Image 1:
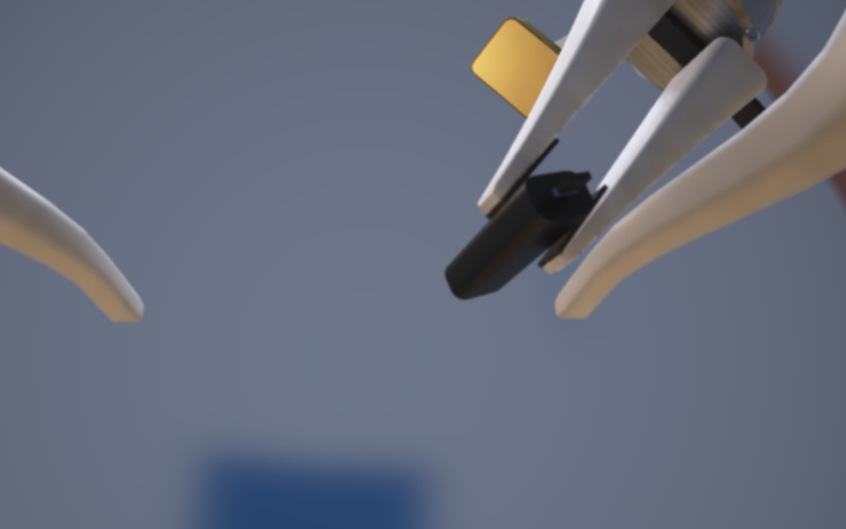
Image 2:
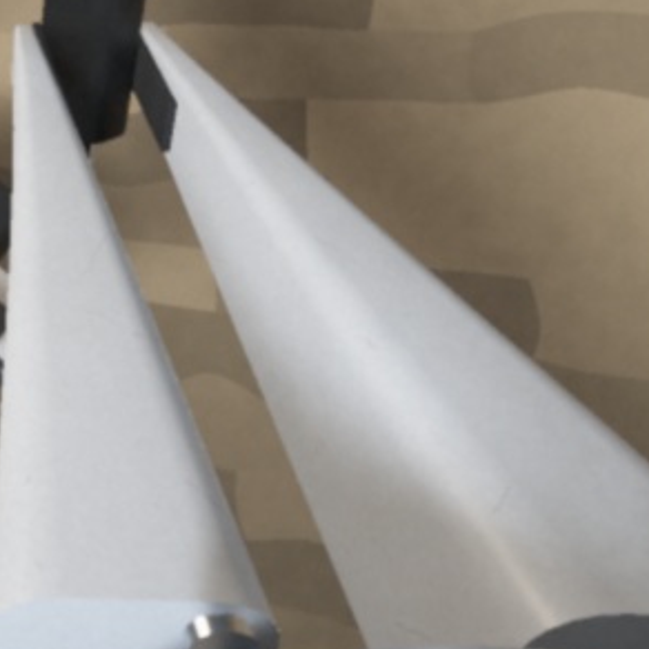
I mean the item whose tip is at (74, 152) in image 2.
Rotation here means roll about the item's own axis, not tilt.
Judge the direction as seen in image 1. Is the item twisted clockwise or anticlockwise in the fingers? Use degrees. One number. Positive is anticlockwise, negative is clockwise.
-30
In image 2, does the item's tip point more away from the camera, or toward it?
away
